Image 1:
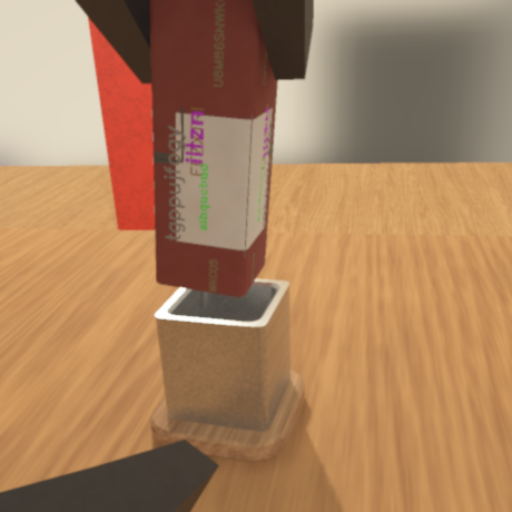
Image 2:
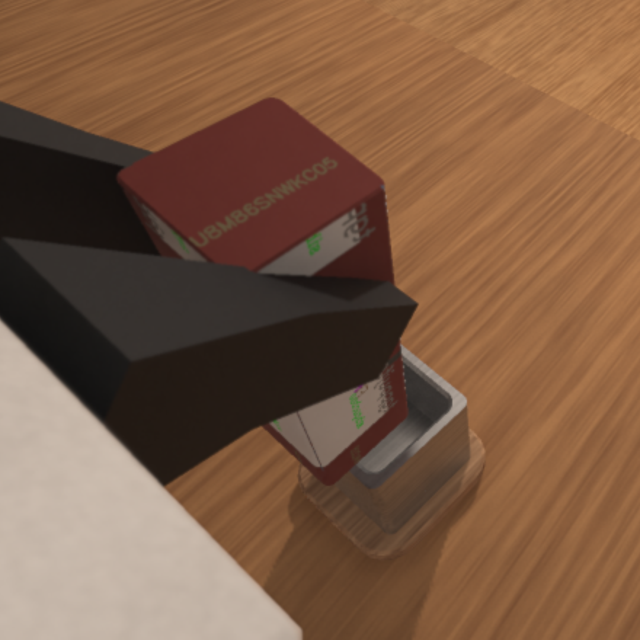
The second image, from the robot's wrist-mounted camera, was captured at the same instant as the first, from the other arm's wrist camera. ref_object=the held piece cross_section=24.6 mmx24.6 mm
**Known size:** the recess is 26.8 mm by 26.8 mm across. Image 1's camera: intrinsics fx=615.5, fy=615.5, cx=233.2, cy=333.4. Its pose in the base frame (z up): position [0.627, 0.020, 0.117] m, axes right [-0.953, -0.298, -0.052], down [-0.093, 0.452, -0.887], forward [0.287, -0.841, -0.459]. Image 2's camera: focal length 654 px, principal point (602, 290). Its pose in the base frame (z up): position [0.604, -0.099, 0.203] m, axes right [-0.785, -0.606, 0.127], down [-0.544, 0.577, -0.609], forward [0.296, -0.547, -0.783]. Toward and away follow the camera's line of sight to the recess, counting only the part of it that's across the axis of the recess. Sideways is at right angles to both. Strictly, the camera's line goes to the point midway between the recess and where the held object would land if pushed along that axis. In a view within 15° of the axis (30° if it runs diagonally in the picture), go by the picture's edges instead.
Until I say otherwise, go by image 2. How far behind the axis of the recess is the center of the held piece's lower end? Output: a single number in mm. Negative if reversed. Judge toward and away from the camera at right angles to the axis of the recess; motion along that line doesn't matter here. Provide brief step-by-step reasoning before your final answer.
Image 2: leading end at (335, 417), recess at (380, 406)
Image 1: leading end at (212, 273), recess at (225, 298)
Let g be the gap along the axis, d the offset away from image 2's camera, and s the offset to the right in image 2
s ≈ -10.5 mm
In image 2 it looks 0.8 mm out along the axis: 0.49 g + 0.87 d + 0.05 s = 0.8
In image 1 it looks 7.0 mm out along the axis: 0.91 g + 0.28 d + 0.3 s = 7.0
Solving: g = 12.9 mm, d = -5.8 mm
So: -5.8

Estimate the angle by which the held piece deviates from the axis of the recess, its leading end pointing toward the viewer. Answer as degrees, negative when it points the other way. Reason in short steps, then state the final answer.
If it were straight, the held piece would be seen about 30° from end-on
It's seen about 24° from end-on
Its top leans 30 - 24 = 6° toward the viewer, so its leading end points away from the viewer
So: -6

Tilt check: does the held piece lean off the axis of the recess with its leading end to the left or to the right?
Left

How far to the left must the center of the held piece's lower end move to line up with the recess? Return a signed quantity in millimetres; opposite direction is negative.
-10.5
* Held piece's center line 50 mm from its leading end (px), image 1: (217, 78)
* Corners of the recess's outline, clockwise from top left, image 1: (198, 278), (279, 284), (256, 321), (166, 313)
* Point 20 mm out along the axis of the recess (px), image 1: (221, 234)
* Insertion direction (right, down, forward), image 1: [0.05, 0.89, 0.46]
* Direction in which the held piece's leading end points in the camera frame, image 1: [-0.04, 0.87, 0.49]
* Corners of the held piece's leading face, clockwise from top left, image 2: (258, 420), (341, 354), (409, 413), (329, 487)
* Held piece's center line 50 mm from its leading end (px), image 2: (298, 305)
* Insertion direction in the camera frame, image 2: [-0.13, 0.61, 0.78]
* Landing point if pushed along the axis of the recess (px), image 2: (345, 440)
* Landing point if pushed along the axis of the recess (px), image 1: (215, 315)

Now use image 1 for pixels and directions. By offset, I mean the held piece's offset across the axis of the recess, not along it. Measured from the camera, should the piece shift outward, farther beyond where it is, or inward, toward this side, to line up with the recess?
Outward

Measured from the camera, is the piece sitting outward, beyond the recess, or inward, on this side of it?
Inward
